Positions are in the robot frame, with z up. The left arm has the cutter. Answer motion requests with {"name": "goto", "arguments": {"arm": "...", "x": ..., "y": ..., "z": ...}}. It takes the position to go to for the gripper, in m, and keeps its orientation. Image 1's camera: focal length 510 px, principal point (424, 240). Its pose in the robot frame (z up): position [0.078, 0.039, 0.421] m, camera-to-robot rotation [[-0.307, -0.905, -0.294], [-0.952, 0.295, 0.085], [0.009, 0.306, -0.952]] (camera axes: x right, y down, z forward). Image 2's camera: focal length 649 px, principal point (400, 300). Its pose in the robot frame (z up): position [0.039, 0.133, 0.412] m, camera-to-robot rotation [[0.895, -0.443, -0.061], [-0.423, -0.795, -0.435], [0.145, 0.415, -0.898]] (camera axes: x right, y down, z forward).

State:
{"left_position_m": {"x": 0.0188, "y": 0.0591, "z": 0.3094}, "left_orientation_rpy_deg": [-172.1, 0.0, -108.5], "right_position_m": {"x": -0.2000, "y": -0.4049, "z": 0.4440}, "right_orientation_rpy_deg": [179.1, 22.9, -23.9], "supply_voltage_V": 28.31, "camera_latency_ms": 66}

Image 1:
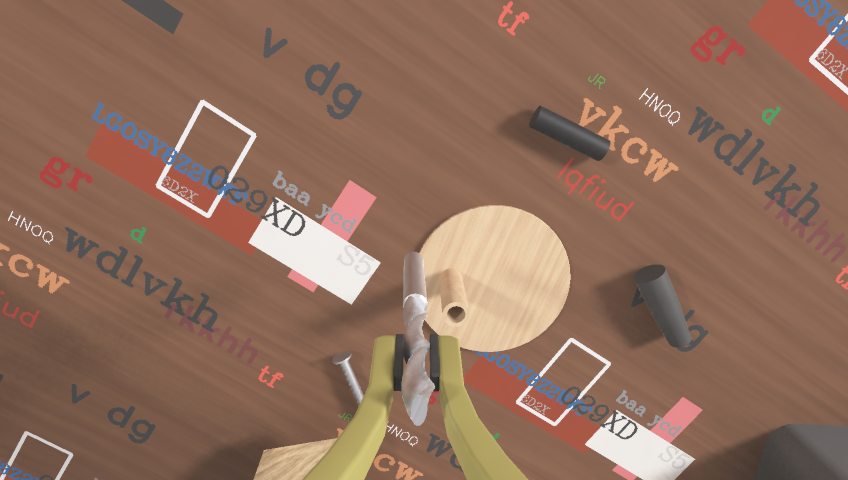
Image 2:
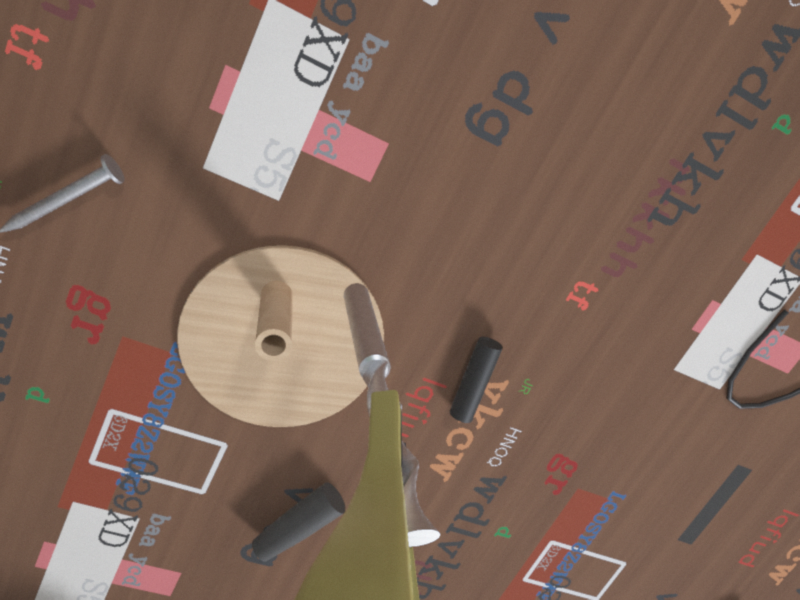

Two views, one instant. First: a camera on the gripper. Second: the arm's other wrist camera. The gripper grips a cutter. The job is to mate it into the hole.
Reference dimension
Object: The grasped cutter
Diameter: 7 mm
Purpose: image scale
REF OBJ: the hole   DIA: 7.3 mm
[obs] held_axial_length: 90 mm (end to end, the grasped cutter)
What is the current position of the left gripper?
{"x": 0.0188, "y": 0.0591, "z": 0.3094}
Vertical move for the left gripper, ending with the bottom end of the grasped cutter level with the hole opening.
{"name": "goto", "arguments": {"arm": "left", "x": 0.0188, "y": 0.0591, "z": 0.2991}}
